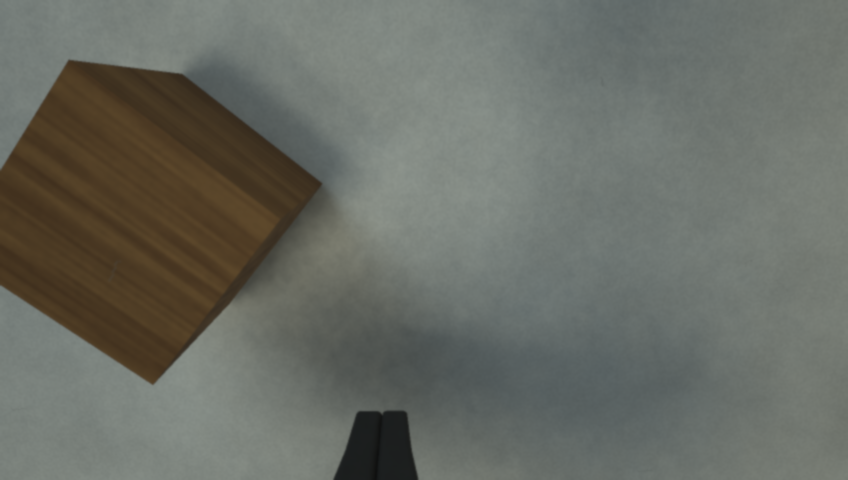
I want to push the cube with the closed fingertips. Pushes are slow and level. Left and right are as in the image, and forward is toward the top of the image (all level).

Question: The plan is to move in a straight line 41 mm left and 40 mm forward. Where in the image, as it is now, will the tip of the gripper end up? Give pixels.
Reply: [159, 242]

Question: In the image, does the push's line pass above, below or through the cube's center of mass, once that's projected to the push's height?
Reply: Through it

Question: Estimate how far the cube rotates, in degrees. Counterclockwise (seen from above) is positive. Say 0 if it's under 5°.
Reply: 0
